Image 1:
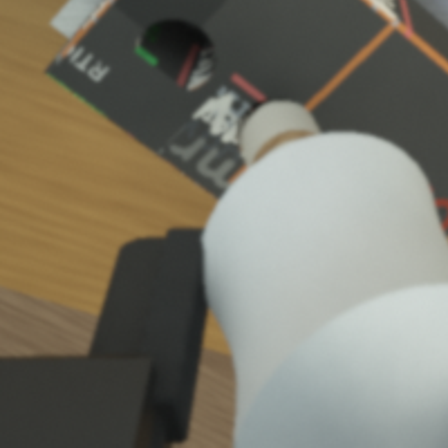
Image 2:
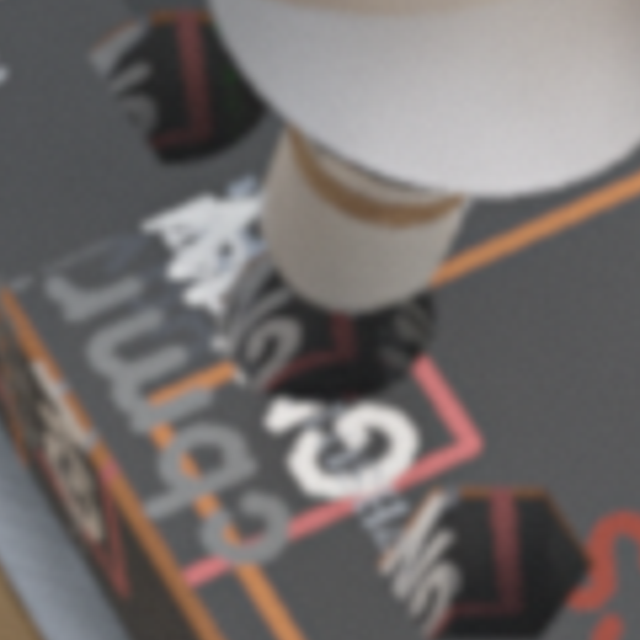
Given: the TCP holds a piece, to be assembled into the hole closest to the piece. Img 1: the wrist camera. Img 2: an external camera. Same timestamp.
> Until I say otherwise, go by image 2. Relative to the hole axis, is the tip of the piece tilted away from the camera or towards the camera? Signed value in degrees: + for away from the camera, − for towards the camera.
+4

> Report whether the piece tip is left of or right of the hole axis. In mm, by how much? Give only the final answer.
right, 2.0 mm

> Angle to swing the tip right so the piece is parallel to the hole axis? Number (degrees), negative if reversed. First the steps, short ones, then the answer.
Tip at (342, 250)
30 mm back along its center line: (423, 50)
If it were straight, that would be at (318, 33)
The difference has a component of 102.7 px right
At about 11.97 px/mm, that's 102.7 / 11.97 = 8.6 mm
Its back end leans asin(8.6 / 30) = 17° that way, so its tip points left
Answer: +17

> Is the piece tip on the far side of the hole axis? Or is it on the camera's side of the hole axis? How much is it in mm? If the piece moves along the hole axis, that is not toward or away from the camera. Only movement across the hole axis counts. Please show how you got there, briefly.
Image 2: tip at (342, 250), hole at (327, 318)
Image 1: tip at (275, 127), hole at (277, 134)
Let g be the gap along the axis, d the offset away from image 2's camera, and s the offset to the right in image 2
s ≈ 2.0 mm
In image 2 it looks 5.7 mm out along the axis: 0.6 g + 0.8 d = 5.7
In image 1 it looks -1.4 mm out along the axis: 0.57 g - 0.68 d - 0.46 s = -1.4
Solving: g = 4.0 mm, d = 4.1 mm
Answer: far side, 4.1 mm
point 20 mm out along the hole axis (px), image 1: (268, 193)
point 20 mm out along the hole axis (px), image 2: (310, 177)
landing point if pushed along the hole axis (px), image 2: (345, 278)
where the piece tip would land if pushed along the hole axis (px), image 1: (276, 117)
